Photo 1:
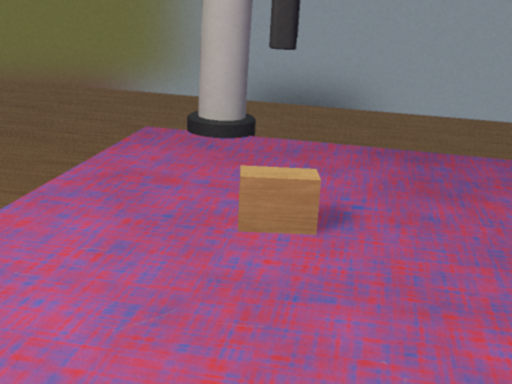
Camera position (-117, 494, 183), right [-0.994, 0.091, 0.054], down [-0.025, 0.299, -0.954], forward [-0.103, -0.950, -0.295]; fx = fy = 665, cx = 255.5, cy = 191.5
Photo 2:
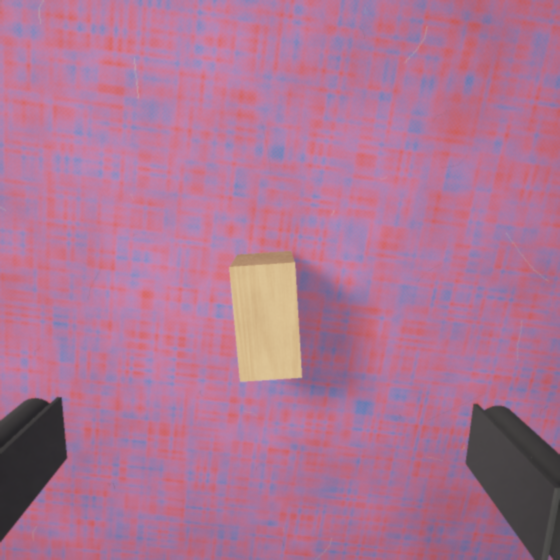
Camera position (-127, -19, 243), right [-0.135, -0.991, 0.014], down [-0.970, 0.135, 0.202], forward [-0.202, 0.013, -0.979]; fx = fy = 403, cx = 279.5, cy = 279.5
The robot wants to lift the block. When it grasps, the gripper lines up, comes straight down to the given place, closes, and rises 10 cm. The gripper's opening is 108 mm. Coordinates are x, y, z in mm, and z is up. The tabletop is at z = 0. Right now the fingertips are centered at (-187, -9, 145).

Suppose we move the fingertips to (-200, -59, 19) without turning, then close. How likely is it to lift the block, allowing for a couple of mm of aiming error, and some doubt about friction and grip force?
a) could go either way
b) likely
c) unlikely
c

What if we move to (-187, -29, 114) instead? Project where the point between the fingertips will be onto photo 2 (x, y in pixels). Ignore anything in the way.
(328, 371)

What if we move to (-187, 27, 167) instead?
(101, 510)

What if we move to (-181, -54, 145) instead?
(432, 386)
